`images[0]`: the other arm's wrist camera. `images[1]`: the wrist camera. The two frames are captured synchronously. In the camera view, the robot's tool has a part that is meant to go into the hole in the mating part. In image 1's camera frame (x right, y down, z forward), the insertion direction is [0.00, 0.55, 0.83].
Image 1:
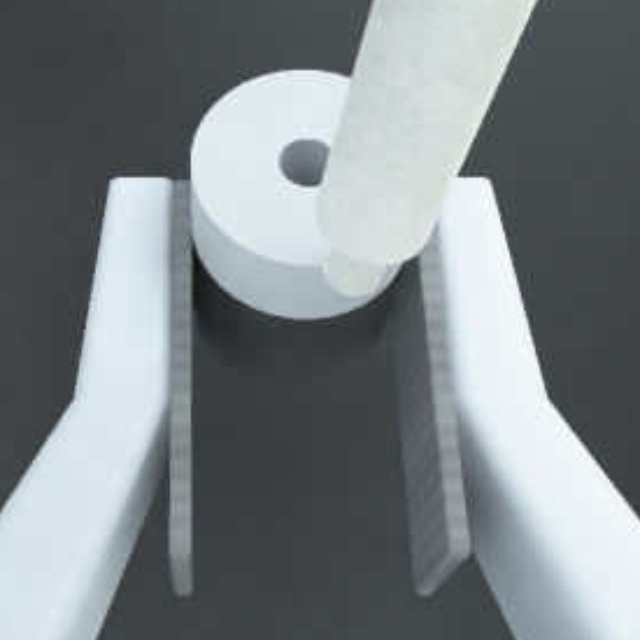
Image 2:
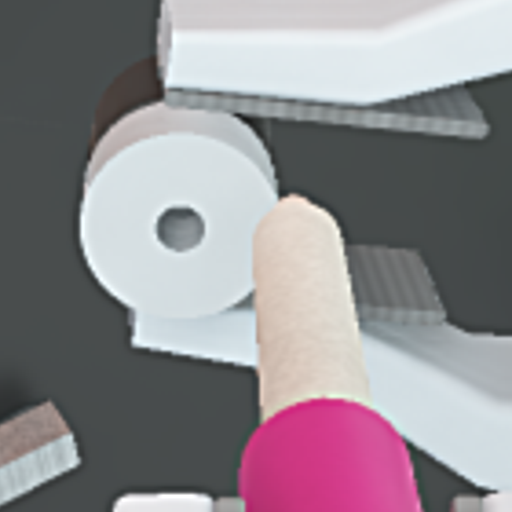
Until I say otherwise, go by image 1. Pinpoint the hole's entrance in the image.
(308, 162)
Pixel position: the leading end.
(352, 272)
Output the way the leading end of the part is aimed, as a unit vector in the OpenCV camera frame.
[-0.08, 0.57, 0.82]
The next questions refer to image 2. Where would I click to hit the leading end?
(293, 217)
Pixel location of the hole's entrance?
(180, 228)
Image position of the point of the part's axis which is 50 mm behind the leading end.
(324, 467)
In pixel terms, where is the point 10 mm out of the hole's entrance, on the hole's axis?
(180, 276)
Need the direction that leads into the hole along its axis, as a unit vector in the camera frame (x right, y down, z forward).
[0.00, -0.52, 0.85]
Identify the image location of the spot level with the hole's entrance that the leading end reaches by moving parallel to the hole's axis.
(292, 215)
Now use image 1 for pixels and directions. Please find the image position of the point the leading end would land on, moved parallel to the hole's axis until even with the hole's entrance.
(351, 276)
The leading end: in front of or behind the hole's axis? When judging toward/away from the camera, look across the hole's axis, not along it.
In front
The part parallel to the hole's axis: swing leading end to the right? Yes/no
Yes
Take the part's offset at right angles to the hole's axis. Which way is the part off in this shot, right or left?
It's off to the right.
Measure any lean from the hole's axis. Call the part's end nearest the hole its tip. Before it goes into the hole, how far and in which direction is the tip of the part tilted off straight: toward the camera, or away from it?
2.4° toward the camera
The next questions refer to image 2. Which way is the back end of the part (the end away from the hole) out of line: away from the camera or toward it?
Toward it
